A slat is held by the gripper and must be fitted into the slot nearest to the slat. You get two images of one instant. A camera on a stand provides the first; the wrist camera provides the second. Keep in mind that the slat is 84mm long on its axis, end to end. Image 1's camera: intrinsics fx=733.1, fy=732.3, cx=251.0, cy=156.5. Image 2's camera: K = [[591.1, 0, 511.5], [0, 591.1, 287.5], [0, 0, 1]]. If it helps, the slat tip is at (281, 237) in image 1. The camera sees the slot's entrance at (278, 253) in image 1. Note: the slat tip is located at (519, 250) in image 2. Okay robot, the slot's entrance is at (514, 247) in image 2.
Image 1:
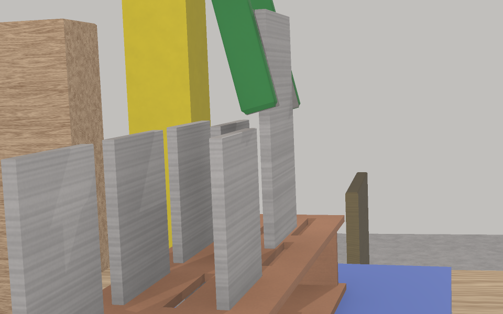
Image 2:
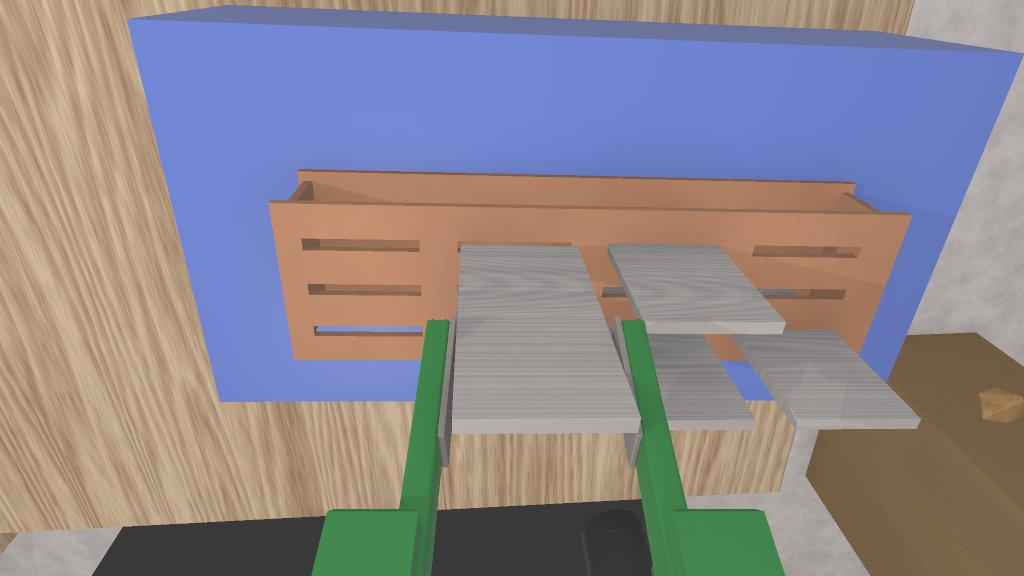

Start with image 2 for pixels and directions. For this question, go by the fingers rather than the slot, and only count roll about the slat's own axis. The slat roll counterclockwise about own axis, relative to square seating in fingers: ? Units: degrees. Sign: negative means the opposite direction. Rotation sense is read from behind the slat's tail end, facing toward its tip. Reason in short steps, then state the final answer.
Across its tip, its midline runs from (460, 249) to (577, 251)
Square in the fingers, that would run from (461, 251) to (577, 249)
So it's rolled about 2° clockwise
Answer: -2
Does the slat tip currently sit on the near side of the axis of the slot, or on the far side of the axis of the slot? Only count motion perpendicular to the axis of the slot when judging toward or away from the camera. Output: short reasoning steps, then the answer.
Image 2: tip at (519, 250), slot at (514, 247)
Image 1: tip at (281, 237), slot at (278, 253)
Let g be the gap along the axis, d the offset away from image 2's camera, and s the offset to the right in image 2
s ≈ 1.5 mm
In image 2 it looks 1.2 mm out along the axis: 0.42 g + 0.91 d - 0.01 s = 1.2
In image 1 it looks 5.9 mm out along the axis: 0.97 g + 0.02 d - 0.23 s = 5.9
Solving: g = 6.5 mm, d = -1.7 mm
Answer: Near side
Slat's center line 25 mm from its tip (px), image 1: (279, 171)
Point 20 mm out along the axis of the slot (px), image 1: (276, 201)
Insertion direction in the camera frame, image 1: [0.04, 0.99, 0.11]
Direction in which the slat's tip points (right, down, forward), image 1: [0.04, 0.99, 0.11]
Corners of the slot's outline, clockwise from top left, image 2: (457, 240), (571, 242), (570, 254), (457, 252)
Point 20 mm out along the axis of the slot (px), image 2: (518, 274)
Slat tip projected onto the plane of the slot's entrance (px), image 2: (518, 242)
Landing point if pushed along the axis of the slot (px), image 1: (282, 254)
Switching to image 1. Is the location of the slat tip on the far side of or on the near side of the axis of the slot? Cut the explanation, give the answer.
Near side
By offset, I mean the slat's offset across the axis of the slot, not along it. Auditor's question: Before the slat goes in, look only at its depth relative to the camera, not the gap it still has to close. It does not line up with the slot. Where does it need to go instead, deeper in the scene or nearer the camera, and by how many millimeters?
Deeper in the scene, 1.6 mm
